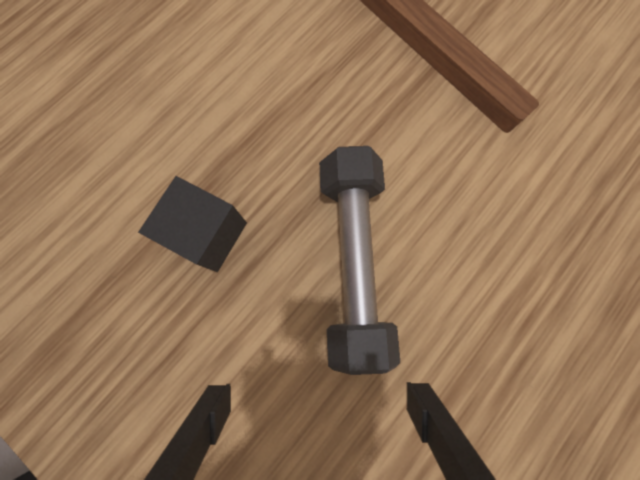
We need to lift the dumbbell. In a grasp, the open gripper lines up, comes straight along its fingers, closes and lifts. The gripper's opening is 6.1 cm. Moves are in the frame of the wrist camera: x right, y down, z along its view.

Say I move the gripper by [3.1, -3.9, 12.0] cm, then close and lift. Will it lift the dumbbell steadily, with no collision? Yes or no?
No

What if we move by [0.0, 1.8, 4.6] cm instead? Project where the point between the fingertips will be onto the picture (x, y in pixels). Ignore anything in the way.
[319, 389]

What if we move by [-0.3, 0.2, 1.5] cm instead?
[310, 384]

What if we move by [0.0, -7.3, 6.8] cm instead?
[319, 207]

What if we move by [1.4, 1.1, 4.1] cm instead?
[349, 377]
